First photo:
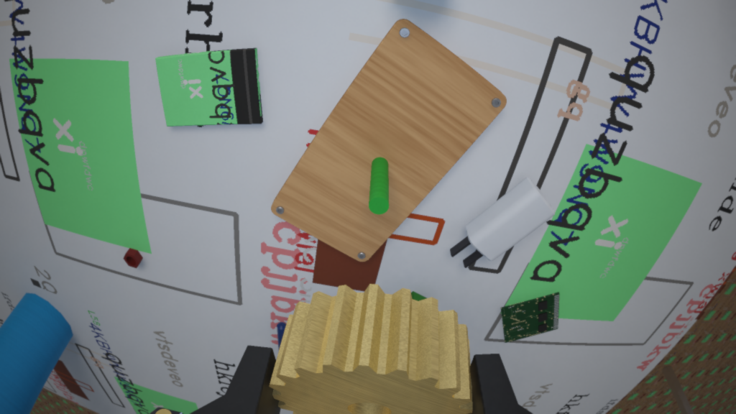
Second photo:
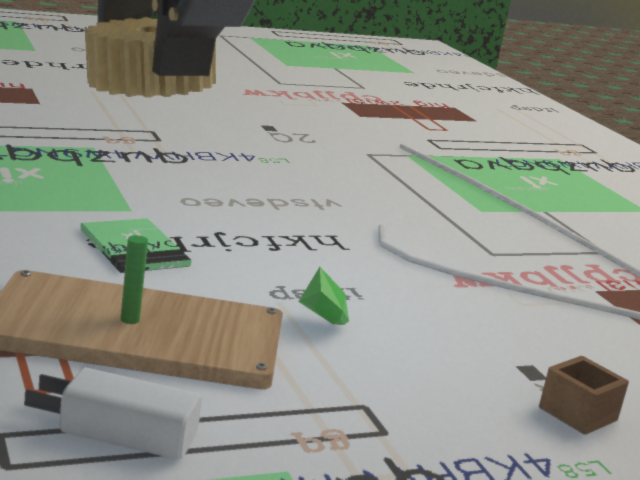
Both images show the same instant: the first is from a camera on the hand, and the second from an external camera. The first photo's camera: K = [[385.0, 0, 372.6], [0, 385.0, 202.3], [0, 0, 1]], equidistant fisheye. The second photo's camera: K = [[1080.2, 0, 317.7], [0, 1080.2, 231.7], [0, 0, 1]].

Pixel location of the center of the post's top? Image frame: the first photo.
[378, 206]

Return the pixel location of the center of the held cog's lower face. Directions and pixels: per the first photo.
[377, 341]

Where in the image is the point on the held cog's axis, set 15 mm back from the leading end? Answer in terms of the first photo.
[371, 388]

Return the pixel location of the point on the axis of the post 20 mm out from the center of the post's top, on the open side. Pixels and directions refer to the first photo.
[378, 234]

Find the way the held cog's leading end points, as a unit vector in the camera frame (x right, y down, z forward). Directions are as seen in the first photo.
[0.10, -0.62, 0.78]

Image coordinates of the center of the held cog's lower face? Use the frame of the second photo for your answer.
[152, 81]

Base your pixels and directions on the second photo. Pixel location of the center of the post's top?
[137, 239]

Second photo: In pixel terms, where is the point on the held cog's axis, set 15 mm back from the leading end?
[151, 45]

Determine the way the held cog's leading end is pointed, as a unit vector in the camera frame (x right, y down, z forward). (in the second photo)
[-0.02, 0.93, 0.36]

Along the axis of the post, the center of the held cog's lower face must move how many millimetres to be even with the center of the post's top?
70 mm

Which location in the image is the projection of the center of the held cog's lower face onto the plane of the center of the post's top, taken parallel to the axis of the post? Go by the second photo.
[137, 239]

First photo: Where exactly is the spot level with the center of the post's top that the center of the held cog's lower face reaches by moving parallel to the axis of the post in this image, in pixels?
[380, 207]

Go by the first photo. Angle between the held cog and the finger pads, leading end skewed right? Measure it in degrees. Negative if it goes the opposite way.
4

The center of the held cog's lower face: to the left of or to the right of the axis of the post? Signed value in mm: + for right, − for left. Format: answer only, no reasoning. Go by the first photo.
1

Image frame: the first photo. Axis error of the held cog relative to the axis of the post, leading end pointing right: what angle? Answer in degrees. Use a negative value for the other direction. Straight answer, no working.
4

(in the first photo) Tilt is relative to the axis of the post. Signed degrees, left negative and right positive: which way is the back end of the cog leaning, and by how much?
-4°

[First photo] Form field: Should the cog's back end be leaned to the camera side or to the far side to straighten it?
The back end should be leaned 6° to the camera side.

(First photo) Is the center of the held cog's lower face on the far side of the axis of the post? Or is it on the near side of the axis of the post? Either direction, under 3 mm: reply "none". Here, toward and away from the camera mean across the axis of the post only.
none

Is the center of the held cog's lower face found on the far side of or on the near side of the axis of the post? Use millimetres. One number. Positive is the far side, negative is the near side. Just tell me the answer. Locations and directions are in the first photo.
1
